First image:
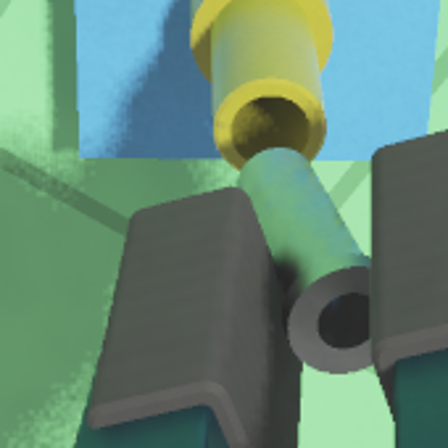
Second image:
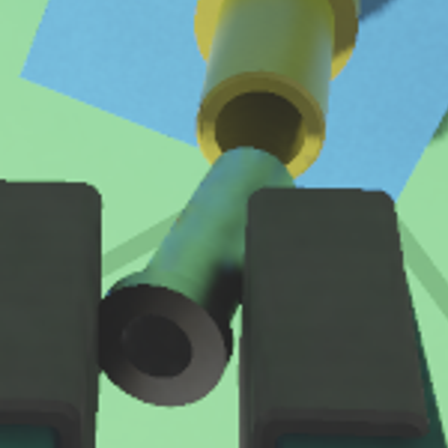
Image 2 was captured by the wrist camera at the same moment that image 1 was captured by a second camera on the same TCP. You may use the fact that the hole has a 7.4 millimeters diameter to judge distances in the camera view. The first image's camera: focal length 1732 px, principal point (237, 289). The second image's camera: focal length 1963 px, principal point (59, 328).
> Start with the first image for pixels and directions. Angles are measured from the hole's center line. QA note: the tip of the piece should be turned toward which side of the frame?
Right
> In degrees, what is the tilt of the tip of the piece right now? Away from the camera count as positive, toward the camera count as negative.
+1.5°
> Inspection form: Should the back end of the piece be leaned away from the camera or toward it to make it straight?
The back end should be leaned 1.5° away from the camera.
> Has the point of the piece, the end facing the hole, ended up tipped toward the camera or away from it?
Away from it
